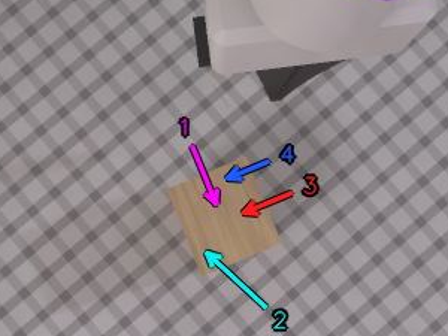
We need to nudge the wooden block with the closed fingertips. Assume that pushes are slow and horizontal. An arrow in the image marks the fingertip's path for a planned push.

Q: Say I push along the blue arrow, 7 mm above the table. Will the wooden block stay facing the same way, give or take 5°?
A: No
